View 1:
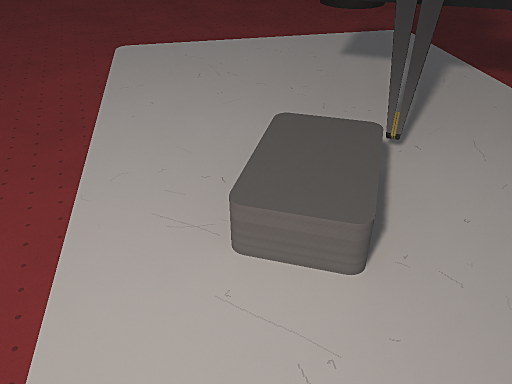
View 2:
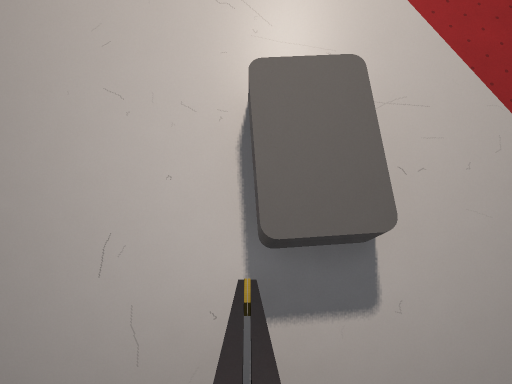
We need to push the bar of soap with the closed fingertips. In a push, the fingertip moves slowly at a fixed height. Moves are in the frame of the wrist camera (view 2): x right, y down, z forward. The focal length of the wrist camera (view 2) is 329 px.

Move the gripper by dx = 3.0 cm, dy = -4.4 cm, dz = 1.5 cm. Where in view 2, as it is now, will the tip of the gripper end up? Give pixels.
(311, 183)

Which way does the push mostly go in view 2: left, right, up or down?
up

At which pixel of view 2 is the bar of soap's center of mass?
(312, 149)

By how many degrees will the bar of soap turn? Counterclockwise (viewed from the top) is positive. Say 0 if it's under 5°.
7
